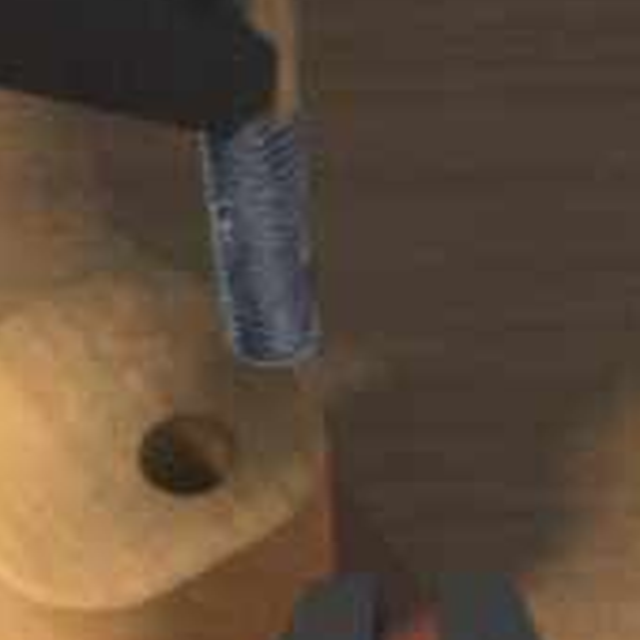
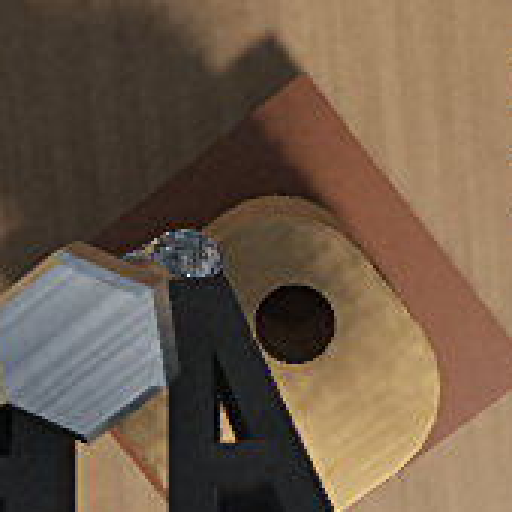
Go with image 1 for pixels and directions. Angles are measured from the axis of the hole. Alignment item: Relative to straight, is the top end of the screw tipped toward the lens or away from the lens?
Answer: The top end is tipped 7° away from the lens.

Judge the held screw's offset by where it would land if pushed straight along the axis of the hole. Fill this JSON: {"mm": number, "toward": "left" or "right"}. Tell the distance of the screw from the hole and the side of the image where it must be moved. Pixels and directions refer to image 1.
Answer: {"mm": 8.1, "toward": "left"}

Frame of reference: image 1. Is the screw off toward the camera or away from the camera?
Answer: away from the camera
